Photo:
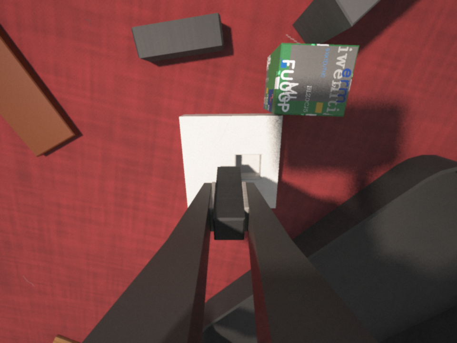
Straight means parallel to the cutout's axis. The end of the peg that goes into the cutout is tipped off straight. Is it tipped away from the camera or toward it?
toward

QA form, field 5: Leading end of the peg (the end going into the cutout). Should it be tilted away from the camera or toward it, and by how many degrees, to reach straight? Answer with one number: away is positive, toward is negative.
10.6°

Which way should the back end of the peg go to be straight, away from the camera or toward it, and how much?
Toward the camera, 10.6 degrees.

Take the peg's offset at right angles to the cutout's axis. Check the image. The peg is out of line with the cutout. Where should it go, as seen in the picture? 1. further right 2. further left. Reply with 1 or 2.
1

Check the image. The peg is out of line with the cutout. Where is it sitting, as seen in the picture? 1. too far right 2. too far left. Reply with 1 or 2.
2

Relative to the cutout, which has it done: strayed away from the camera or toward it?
away
